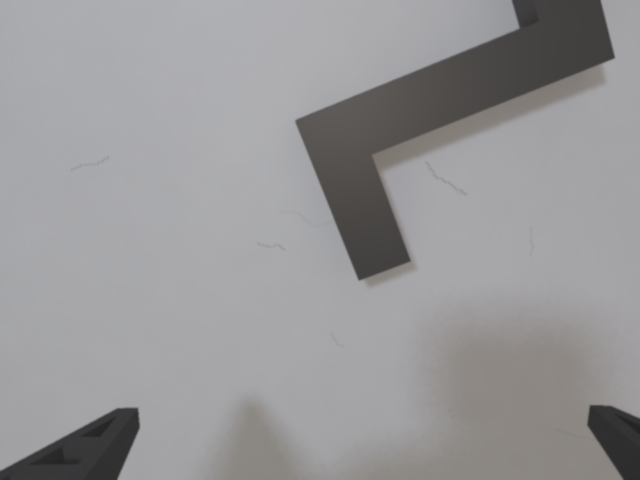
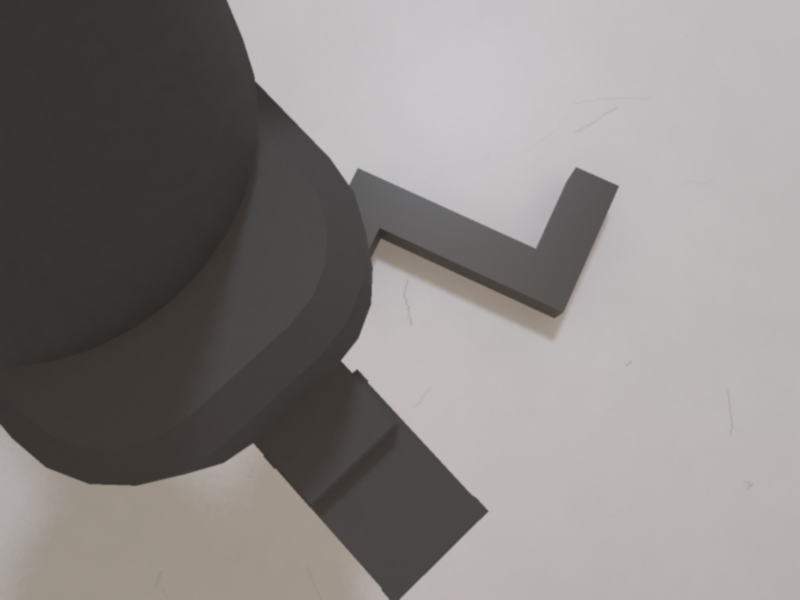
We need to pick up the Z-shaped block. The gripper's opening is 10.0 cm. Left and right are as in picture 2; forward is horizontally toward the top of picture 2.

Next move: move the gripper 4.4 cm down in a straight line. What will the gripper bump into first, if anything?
Nothing
